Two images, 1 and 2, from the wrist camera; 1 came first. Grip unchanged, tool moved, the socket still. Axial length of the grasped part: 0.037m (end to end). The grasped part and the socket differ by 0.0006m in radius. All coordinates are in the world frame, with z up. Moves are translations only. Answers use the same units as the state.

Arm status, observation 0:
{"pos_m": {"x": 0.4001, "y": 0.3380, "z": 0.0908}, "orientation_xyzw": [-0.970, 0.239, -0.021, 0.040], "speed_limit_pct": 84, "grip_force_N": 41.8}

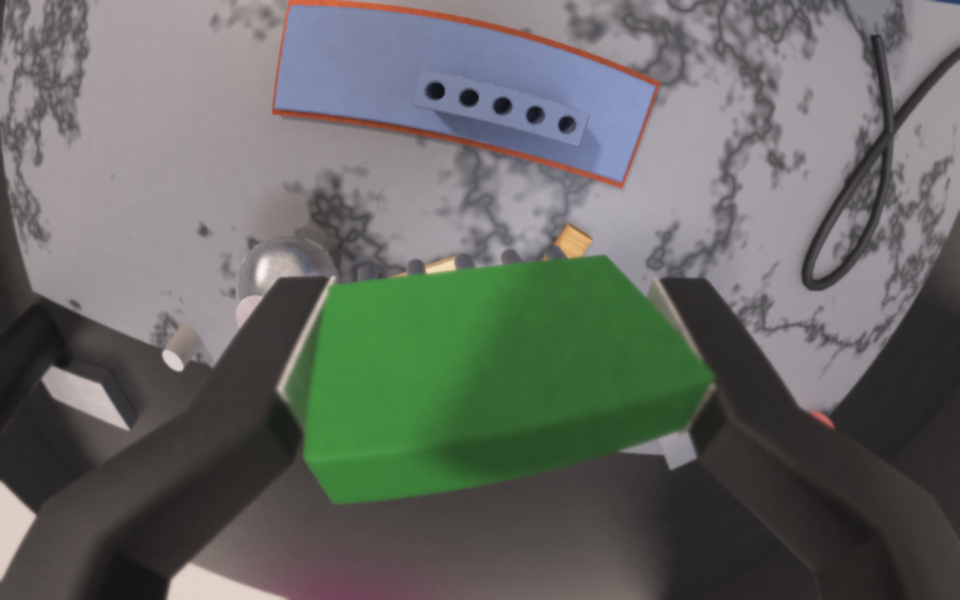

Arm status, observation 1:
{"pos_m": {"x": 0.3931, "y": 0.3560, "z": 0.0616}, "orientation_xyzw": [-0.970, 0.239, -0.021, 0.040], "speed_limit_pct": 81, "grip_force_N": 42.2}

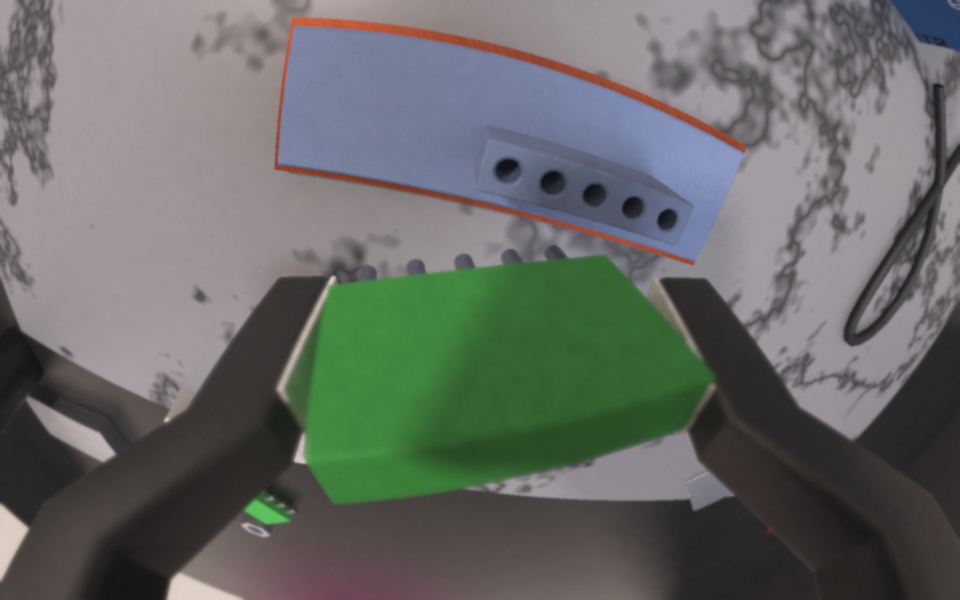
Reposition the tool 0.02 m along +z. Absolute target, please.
{"x": 0.3931, "y": 0.3560, "z": 0.0816}
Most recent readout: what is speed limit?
81%
